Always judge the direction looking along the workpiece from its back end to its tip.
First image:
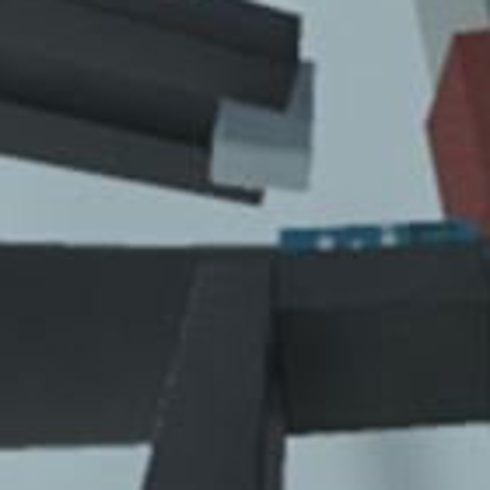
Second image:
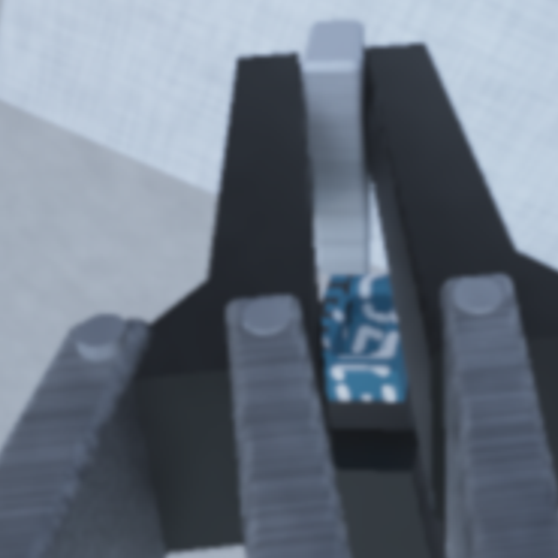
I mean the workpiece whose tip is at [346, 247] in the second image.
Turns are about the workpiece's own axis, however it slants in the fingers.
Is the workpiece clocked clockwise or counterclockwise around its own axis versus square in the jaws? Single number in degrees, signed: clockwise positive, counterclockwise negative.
8
